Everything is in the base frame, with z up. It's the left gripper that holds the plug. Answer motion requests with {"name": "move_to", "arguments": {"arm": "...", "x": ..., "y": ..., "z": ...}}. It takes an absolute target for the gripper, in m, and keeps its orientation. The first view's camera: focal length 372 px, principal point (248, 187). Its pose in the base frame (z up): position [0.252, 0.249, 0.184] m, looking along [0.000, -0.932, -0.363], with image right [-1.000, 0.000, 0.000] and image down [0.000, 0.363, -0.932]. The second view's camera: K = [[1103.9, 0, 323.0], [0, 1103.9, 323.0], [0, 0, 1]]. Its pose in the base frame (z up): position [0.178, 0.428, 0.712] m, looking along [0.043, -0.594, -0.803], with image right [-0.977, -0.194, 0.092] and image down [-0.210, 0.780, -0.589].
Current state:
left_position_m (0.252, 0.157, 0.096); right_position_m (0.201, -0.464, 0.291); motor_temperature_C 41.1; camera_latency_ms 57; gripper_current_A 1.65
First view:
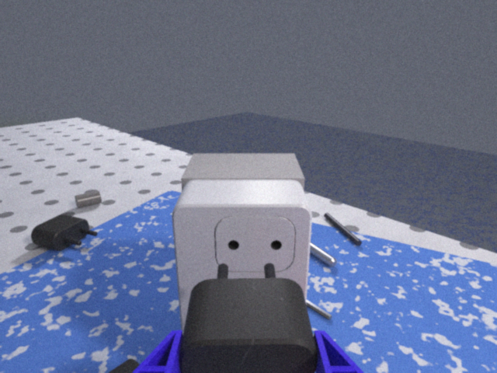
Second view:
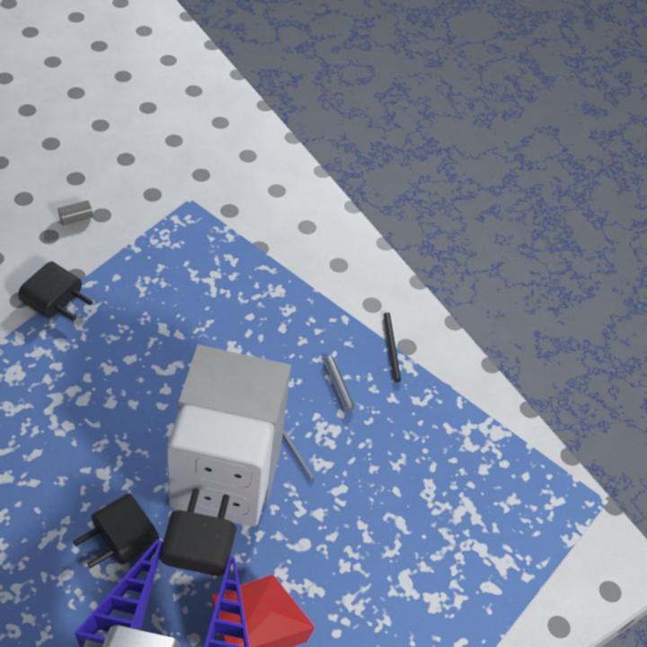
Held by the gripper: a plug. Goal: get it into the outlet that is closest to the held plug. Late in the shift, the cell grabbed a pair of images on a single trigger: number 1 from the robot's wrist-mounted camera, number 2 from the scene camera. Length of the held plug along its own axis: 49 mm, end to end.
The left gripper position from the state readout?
(0.252, 0.157, 0.096)
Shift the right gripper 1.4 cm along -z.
{"name": "move_to", "arguments": {"arm": "right", "x": 0.201, "y": -0.464, "z": 0.277}}
